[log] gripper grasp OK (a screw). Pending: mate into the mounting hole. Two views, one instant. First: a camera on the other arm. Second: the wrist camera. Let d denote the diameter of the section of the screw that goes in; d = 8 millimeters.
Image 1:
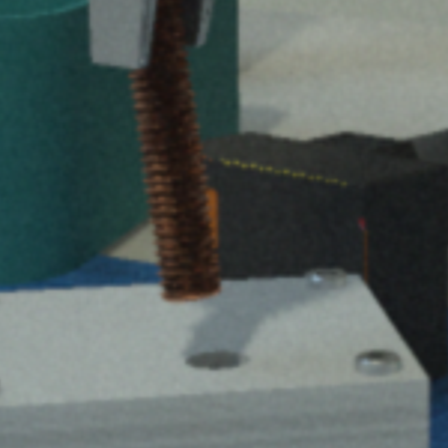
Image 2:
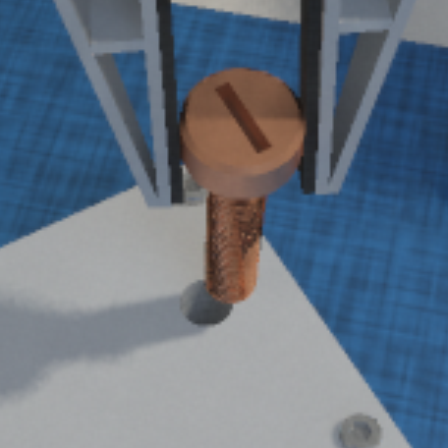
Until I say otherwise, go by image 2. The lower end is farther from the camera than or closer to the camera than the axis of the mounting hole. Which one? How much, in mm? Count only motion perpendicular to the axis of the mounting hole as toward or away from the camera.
closer, 2 mm

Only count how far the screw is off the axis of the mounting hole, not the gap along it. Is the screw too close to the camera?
Yes.

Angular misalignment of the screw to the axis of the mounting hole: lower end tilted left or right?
left

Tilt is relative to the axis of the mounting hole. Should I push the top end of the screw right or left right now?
Left

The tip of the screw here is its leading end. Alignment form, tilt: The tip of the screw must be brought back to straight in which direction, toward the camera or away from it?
The tip must be brought back 7° toward the camera.
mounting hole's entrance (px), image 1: (217, 360)
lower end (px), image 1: (192, 295)
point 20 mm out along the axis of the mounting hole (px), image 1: (215, 209)
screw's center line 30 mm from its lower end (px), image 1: (159, 63)
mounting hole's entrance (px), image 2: (206, 302)
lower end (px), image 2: (230, 280)
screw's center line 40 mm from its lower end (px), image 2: (240, 146)
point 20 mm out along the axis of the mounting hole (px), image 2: (205, 232)
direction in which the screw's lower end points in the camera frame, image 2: [0.02, 0.50, 0.87]
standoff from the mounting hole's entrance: 10 mm
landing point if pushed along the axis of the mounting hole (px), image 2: (229, 312)
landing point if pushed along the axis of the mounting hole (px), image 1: (193, 367)
